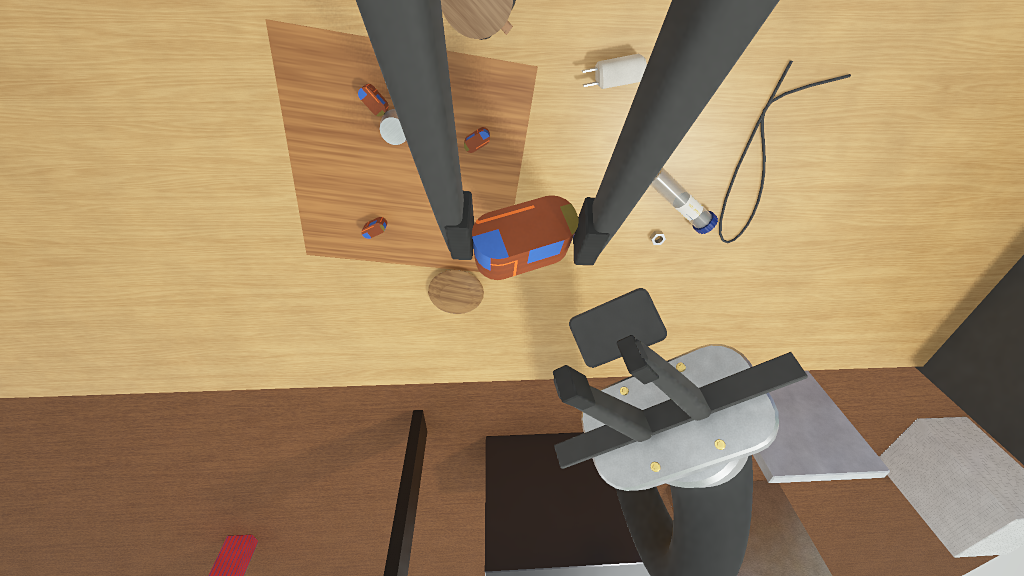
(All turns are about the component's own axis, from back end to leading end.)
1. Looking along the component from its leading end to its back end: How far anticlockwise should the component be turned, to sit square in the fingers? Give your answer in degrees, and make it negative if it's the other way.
+21
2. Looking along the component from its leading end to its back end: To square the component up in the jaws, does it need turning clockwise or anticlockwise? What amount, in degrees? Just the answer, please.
21 degrees anticlockwise
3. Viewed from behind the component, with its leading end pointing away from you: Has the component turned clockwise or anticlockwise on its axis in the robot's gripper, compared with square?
Anticlockwise
